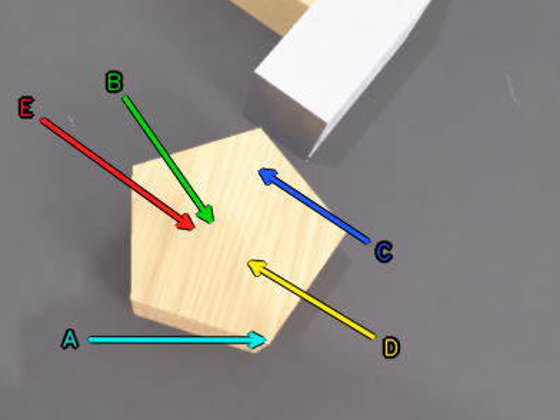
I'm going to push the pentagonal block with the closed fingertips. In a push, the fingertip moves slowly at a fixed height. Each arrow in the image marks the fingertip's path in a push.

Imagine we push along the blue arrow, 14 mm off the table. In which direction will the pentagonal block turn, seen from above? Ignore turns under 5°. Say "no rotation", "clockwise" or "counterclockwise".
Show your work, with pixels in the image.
The push goes from (367, 241) to (261, 171).
In the image, it goes mostly left.
The center of mass is at (223, 243).
The push's line passes above the center of mass.
Pushing left, above the center of mass, turns it counterclockwise.
Answer: counterclockwise
